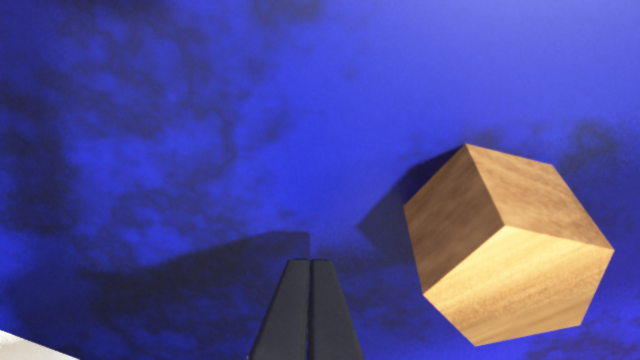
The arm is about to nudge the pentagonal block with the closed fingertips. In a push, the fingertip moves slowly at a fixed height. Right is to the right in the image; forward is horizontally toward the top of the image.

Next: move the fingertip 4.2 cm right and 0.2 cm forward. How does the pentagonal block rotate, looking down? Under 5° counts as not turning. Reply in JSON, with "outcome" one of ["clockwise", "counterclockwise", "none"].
{"outcome": "counterclockwise"}

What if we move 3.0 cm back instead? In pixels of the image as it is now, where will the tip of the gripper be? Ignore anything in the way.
(310, 333)

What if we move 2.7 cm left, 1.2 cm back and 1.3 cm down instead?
(227, 266)
